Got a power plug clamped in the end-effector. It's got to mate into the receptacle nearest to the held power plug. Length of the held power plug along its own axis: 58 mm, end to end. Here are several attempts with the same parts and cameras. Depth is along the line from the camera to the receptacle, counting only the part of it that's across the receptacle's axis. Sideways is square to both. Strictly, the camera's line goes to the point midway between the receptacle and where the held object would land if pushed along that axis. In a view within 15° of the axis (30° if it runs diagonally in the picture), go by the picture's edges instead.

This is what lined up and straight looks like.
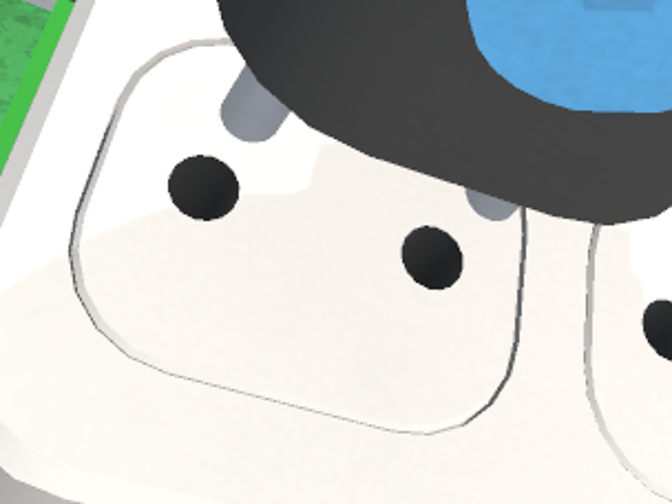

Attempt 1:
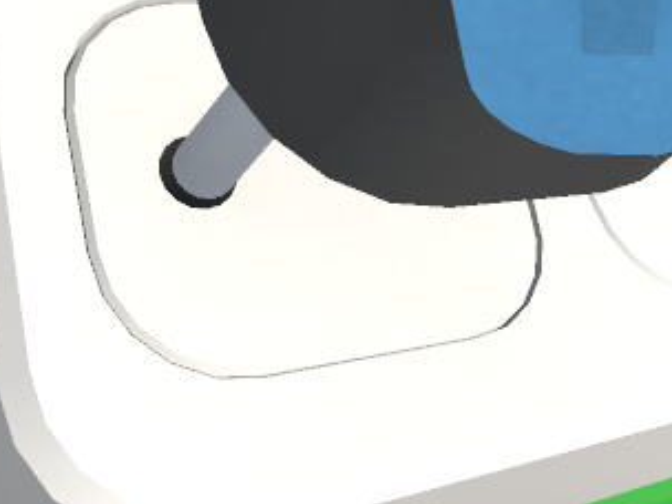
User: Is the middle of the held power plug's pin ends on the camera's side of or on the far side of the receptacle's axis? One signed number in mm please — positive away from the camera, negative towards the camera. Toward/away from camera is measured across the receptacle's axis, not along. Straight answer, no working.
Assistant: -0.4

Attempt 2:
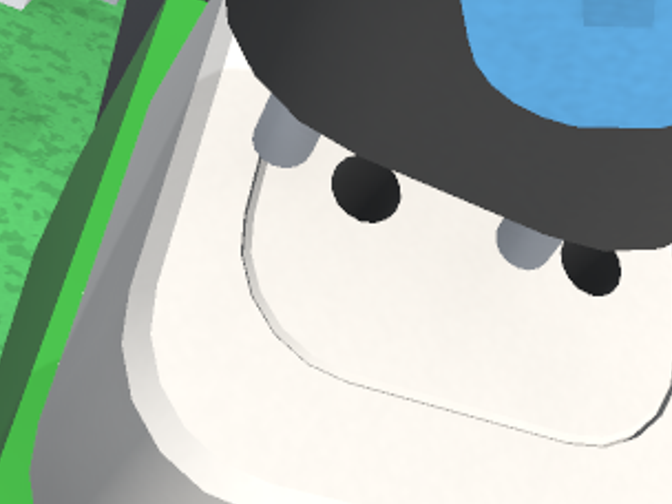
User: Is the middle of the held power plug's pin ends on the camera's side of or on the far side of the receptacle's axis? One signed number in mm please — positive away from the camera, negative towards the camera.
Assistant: -4.2

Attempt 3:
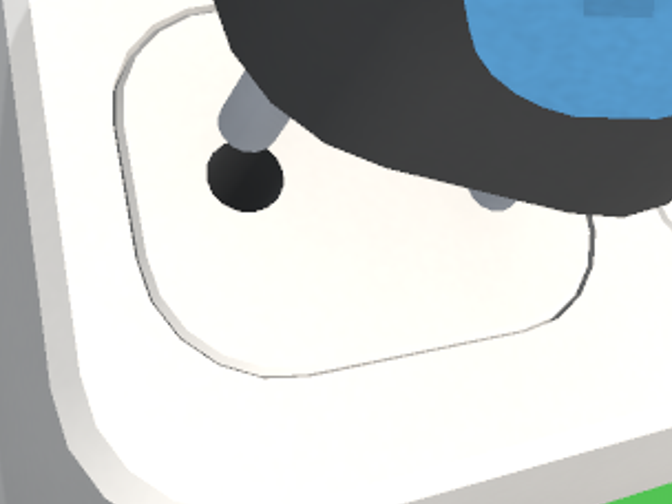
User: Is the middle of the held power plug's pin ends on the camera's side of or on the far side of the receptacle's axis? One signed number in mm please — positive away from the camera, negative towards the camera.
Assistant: 0.2

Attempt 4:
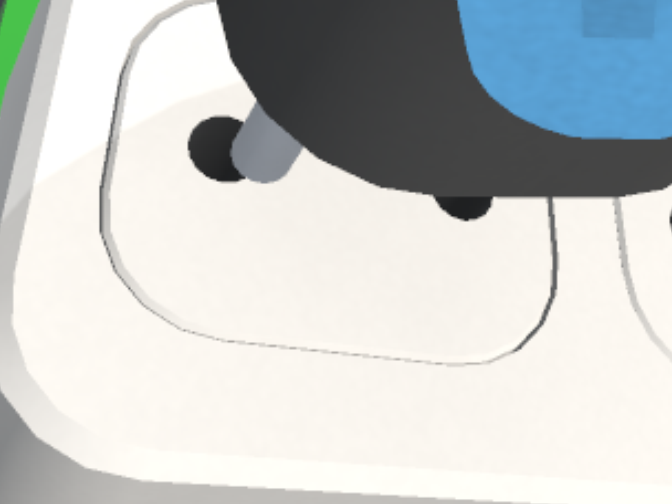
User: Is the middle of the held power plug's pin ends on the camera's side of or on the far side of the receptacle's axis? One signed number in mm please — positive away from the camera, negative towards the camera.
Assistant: -0.7

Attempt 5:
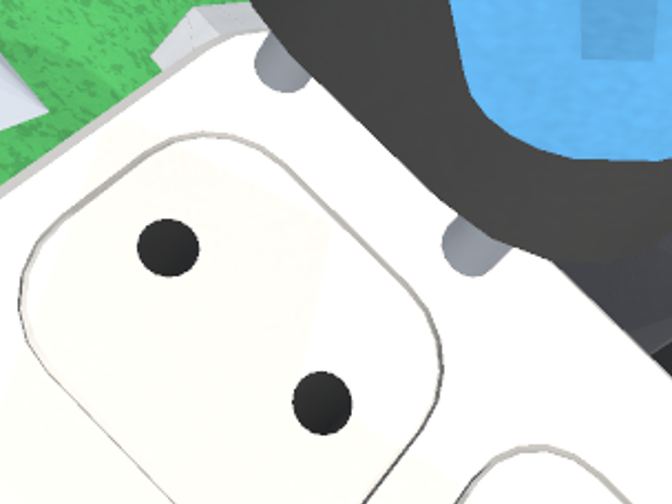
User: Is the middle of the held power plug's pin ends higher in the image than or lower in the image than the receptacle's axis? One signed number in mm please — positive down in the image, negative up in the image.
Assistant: -0.1

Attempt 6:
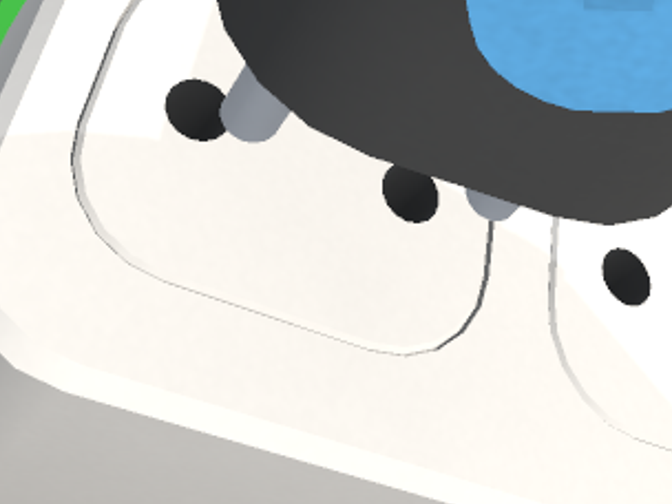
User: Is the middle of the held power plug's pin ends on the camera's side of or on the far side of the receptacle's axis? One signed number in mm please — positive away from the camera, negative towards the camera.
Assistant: -4.6
